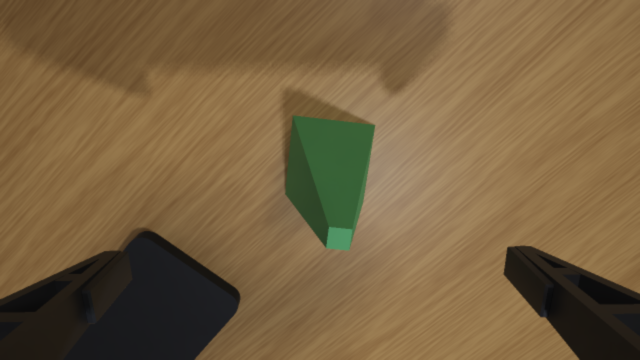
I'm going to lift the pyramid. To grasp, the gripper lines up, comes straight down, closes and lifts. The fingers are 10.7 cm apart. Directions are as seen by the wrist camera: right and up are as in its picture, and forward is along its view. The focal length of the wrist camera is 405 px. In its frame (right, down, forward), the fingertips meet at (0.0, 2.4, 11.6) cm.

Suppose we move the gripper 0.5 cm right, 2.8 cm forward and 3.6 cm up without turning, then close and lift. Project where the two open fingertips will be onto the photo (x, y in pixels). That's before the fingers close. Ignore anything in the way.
(180, 147) and (482, 144)

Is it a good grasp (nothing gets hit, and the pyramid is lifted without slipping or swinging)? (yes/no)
no
